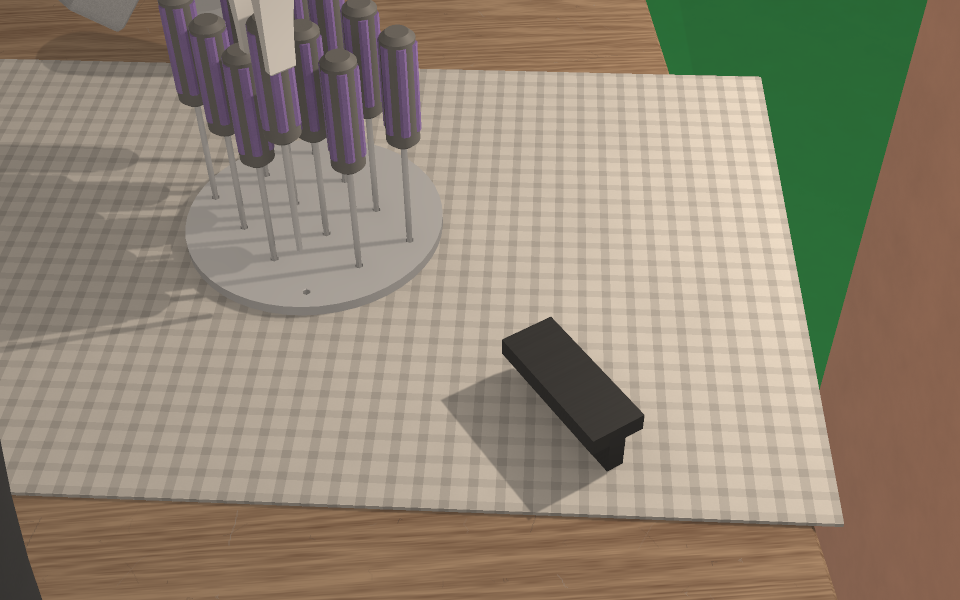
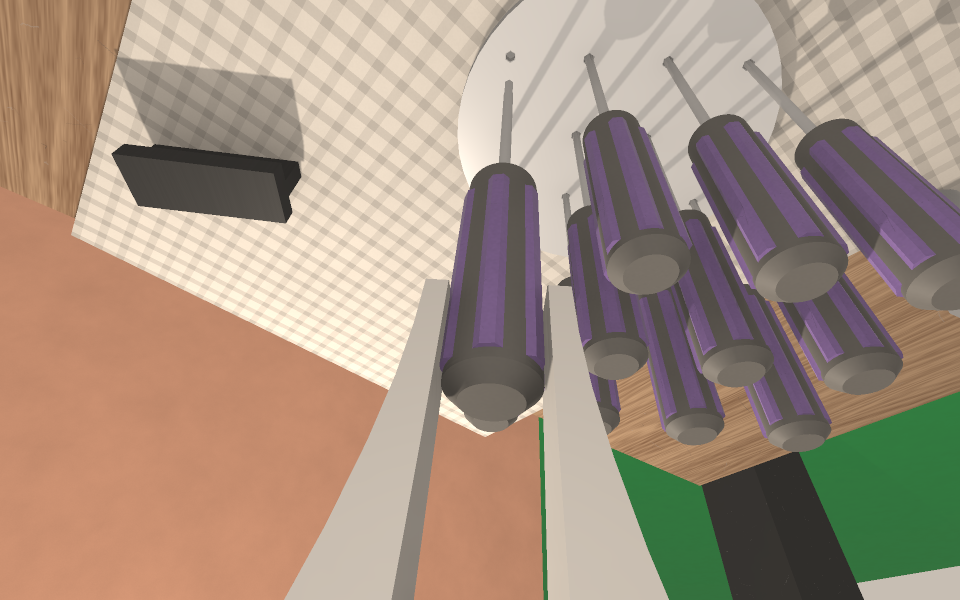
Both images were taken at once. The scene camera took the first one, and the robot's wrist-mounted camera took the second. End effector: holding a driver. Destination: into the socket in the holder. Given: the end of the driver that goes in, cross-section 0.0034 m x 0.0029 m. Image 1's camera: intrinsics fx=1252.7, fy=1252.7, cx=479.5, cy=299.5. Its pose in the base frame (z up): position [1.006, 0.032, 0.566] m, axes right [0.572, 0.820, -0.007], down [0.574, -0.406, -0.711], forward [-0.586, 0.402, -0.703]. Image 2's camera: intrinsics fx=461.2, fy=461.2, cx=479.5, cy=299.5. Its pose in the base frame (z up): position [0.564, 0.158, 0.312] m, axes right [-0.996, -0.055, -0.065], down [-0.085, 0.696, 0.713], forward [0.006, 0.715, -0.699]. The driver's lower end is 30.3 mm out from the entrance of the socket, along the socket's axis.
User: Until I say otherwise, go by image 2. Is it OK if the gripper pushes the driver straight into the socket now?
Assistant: Yes. It's lined up and straight, so slide it straight in.
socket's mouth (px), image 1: (306, 291)
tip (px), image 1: (299, 249)
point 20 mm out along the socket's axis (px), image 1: (302, 264)
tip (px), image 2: (509, 83)
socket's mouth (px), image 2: (510, 56)
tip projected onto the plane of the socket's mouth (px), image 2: (510, 56)
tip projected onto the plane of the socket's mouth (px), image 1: (306, 291)
